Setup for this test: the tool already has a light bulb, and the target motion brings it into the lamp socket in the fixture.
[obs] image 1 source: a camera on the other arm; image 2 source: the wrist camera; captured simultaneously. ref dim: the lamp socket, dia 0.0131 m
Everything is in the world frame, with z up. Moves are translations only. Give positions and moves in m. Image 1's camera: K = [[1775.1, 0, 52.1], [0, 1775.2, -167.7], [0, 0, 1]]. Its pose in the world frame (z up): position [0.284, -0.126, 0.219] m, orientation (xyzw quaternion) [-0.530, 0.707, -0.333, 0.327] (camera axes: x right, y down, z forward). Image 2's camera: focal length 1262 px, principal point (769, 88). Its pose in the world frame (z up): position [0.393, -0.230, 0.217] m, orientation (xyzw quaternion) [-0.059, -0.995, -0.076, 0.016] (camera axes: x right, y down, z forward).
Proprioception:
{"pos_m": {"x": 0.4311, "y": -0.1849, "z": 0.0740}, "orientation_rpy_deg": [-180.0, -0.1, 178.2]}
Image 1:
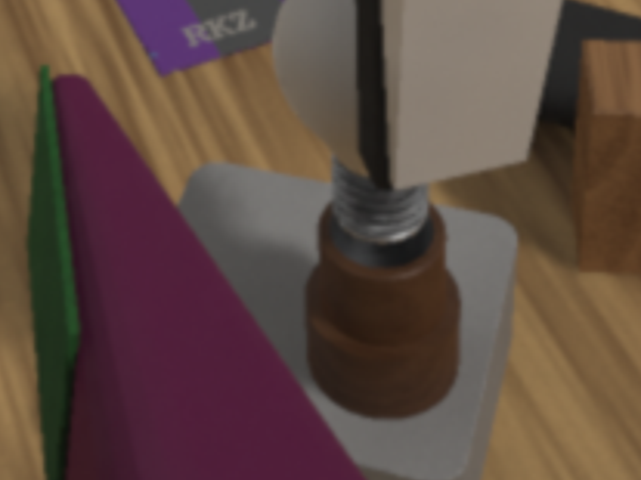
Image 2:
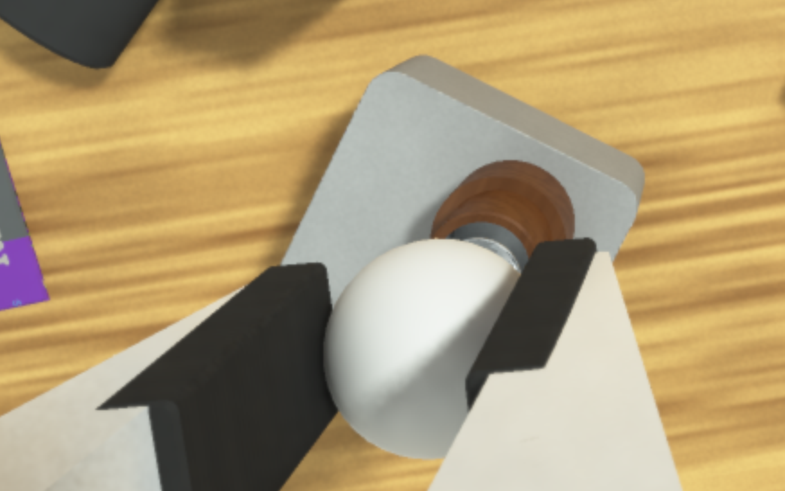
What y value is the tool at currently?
-0.1849
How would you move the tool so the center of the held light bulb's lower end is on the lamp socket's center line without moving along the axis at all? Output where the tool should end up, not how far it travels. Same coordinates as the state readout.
{"x": 0.4314, "y": -0.1852, "z": 0.0740}
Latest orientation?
[-180.0, -0.1, 178.2]
